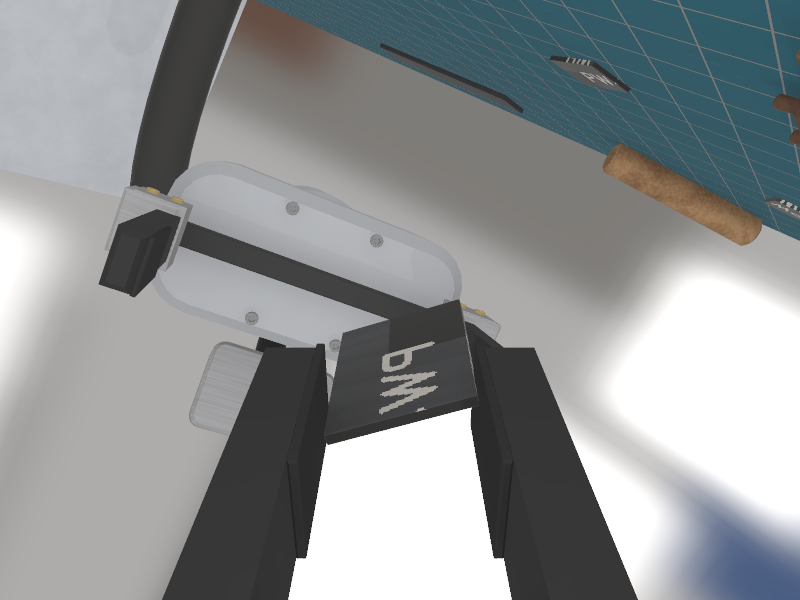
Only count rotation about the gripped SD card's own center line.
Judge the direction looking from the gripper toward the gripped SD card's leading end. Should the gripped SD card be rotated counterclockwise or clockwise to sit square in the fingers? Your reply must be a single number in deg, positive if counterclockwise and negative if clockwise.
-18
